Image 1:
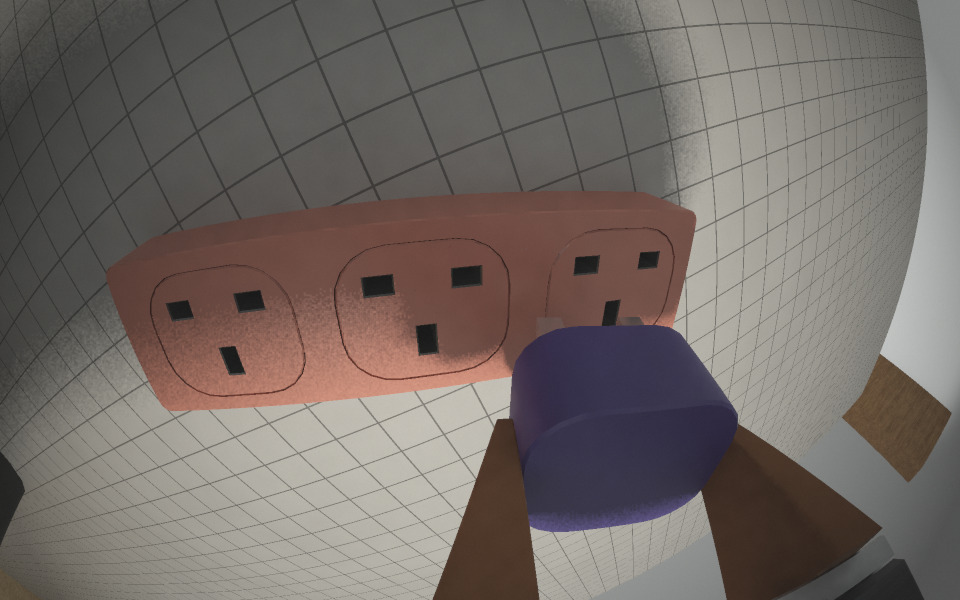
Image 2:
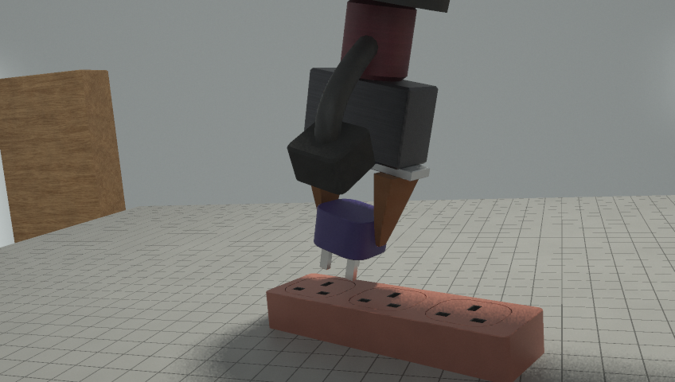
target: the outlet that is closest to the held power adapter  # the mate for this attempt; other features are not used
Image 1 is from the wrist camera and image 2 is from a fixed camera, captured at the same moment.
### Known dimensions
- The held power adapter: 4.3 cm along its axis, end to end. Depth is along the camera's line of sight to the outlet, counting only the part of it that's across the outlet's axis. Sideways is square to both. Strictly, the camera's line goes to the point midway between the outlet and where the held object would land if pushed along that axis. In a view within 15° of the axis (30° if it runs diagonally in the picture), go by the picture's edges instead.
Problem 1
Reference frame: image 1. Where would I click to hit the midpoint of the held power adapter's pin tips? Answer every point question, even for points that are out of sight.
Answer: (583, 352)
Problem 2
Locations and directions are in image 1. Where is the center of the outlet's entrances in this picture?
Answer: (614, 292)
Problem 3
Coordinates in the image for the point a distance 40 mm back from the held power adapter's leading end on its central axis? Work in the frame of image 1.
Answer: (625, 468)
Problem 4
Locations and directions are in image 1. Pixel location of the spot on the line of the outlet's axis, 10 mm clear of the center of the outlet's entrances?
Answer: (633, 307)
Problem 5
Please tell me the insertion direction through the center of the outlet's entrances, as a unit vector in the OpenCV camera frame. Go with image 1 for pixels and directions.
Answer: [-0.24, -0.45, 0.86]
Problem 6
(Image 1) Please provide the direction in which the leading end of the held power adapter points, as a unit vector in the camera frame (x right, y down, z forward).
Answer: [0.00, -0.47, 0.88]
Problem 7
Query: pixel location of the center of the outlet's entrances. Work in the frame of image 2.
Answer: (320, 286)
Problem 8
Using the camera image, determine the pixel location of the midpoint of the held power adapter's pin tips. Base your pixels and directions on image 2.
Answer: (346, 270)
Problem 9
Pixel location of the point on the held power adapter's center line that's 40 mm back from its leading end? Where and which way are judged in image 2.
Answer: (353, 214)
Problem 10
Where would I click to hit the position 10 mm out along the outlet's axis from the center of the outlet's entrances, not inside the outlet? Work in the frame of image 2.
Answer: (318, 272)
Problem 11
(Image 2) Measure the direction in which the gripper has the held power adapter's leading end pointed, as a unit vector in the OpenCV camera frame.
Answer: [-0.11, 0.95, 0.29]
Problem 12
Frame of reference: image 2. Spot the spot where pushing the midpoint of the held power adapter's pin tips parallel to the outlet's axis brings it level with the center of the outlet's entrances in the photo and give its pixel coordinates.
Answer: (347, 284)
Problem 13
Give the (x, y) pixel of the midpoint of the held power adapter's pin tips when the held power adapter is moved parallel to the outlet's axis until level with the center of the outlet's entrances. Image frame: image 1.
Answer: (567, 333)
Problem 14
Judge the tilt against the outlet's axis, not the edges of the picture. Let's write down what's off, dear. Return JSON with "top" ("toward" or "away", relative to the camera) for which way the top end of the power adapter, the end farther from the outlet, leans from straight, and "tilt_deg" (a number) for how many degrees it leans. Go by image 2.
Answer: {"top": "toward", "tilt_deg": 9}
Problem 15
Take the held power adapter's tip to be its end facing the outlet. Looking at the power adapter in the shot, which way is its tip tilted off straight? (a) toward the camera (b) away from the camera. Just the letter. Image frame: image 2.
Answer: b
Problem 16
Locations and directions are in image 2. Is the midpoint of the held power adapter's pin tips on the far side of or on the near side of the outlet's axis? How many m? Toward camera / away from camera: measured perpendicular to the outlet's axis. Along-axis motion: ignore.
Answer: Near side, 0.0004 m
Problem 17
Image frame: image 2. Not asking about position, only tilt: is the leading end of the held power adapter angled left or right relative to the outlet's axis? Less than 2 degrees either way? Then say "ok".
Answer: Left
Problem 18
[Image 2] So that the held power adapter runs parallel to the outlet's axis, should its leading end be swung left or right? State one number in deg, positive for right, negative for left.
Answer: 11
